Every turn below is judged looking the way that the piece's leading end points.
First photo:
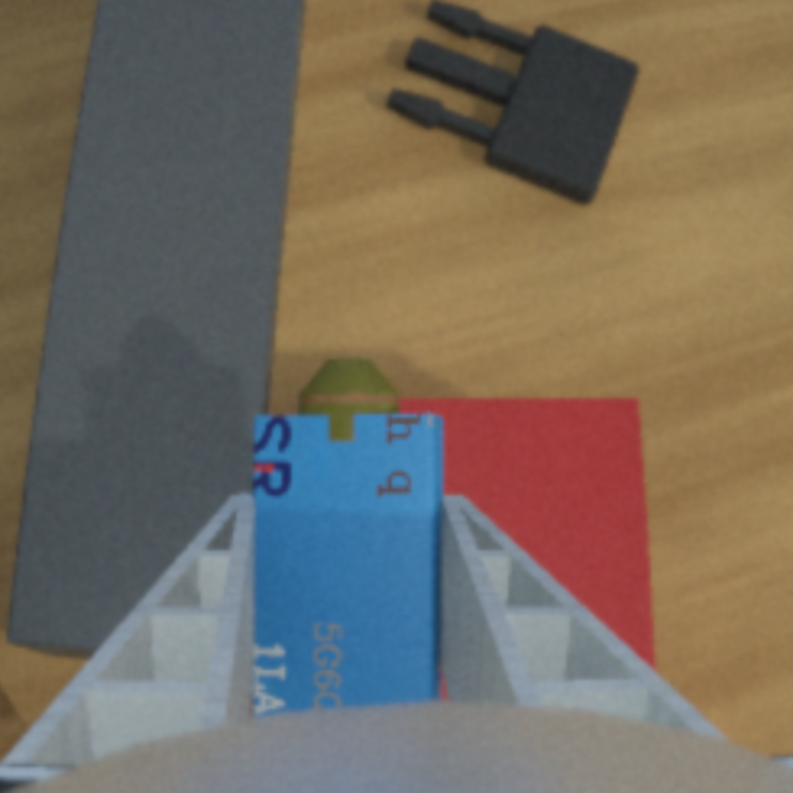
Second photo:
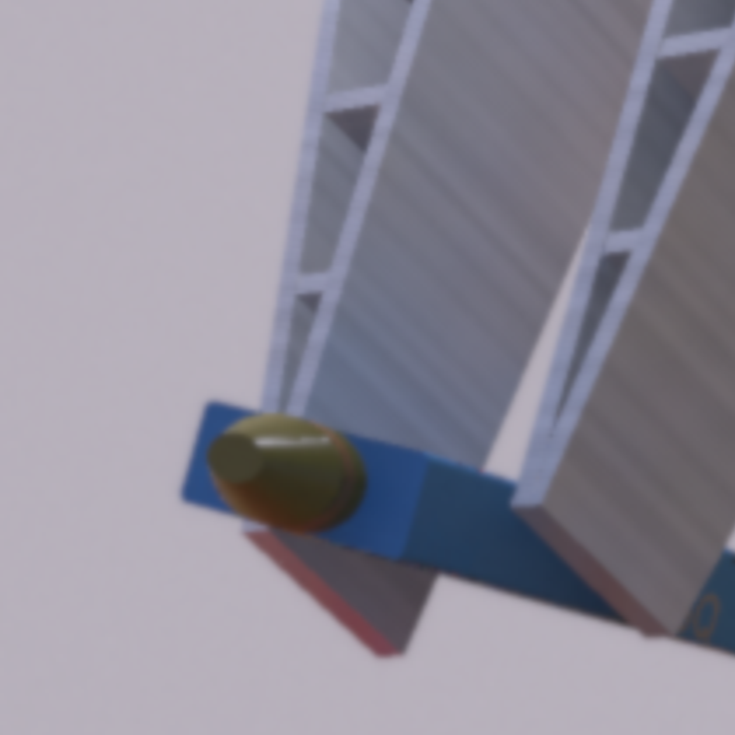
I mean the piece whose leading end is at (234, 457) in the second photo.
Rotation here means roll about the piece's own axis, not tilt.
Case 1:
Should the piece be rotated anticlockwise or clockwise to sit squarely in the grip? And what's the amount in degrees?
Clockwise, 15 deg
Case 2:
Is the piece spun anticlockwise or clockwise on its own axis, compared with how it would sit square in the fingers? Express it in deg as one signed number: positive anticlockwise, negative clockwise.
15
